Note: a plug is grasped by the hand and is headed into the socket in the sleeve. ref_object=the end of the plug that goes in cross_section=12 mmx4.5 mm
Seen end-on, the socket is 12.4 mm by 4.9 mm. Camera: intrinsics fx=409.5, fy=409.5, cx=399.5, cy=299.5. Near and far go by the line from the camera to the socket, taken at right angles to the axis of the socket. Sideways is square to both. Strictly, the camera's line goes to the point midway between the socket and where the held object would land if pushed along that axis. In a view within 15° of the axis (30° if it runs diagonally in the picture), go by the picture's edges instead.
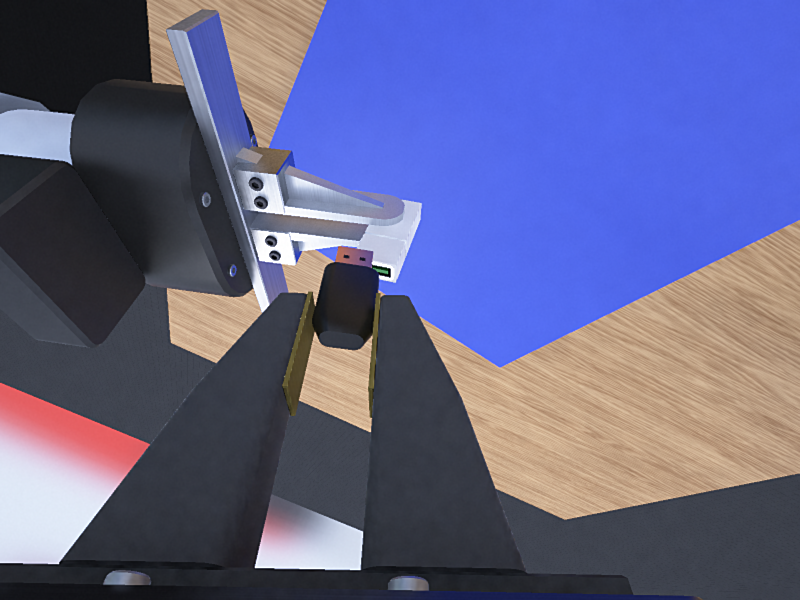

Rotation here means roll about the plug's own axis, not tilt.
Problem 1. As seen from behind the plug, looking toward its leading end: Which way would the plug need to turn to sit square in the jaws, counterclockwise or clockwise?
Counterclockwise
